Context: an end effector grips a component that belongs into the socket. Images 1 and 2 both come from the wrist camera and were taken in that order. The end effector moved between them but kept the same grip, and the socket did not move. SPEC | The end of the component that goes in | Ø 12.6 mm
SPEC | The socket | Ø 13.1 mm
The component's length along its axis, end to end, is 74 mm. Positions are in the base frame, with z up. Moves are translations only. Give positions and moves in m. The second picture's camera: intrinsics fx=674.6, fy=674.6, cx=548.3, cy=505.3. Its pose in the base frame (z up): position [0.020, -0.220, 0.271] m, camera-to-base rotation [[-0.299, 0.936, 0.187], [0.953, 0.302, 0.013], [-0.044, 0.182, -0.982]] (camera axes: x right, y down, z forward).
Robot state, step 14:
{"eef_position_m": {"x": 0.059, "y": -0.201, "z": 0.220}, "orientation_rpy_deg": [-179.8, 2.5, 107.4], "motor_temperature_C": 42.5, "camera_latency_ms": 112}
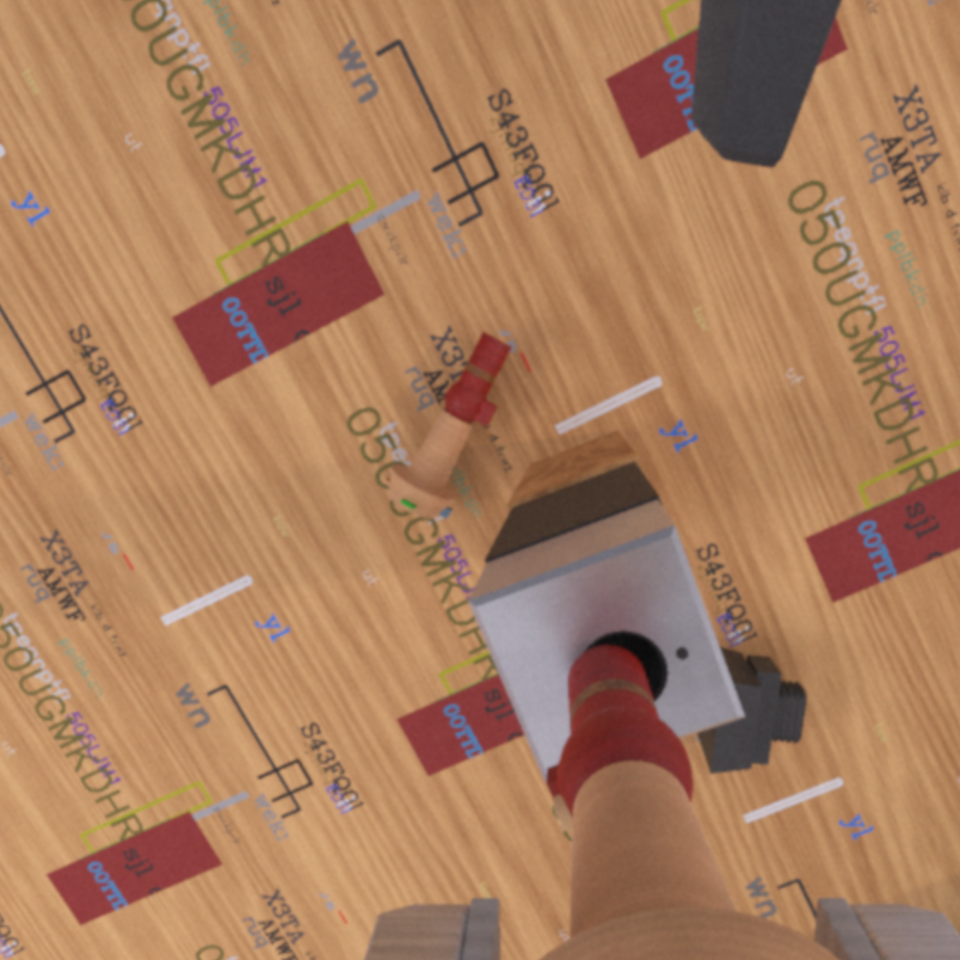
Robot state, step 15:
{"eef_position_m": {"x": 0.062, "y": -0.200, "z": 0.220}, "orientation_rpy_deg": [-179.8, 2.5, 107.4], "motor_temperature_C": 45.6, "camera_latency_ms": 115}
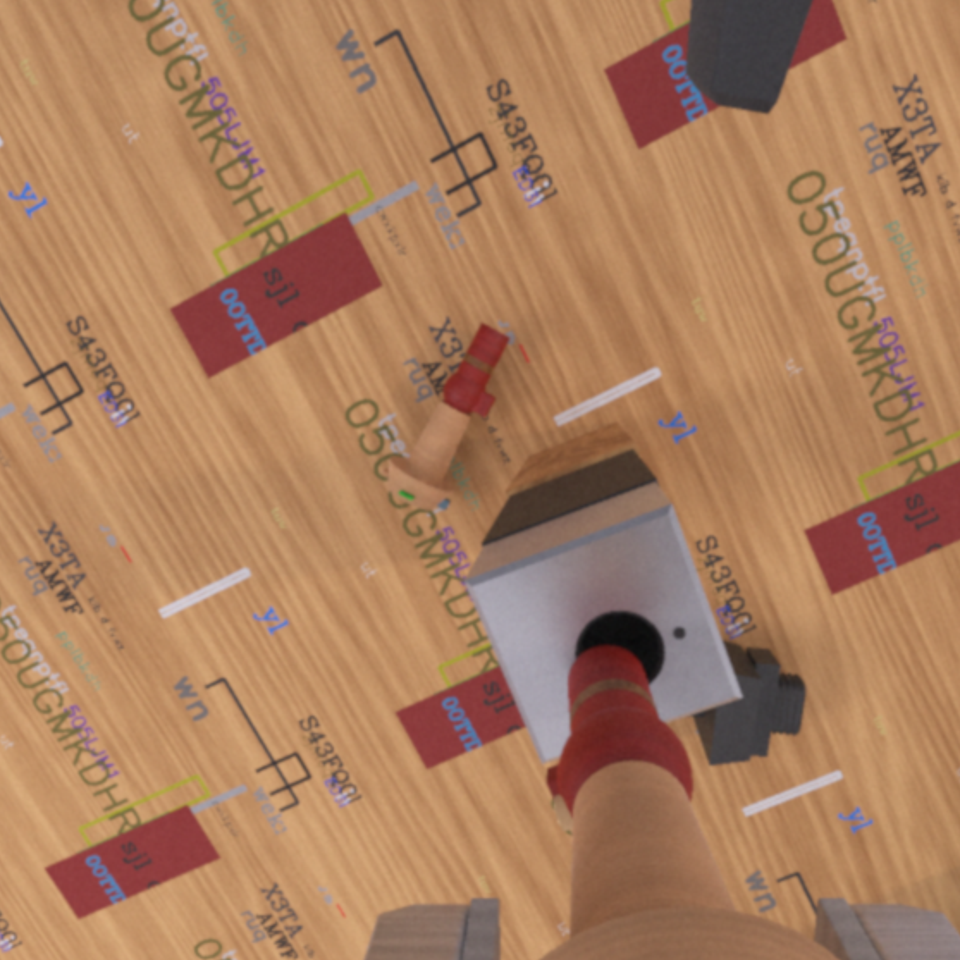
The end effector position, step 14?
{"x": 0.059, "y": -0.201, "z": 0.220}

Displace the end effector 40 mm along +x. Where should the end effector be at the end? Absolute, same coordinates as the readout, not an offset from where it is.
{"x": 0.102, "y": -0.200, "z": 0.220}
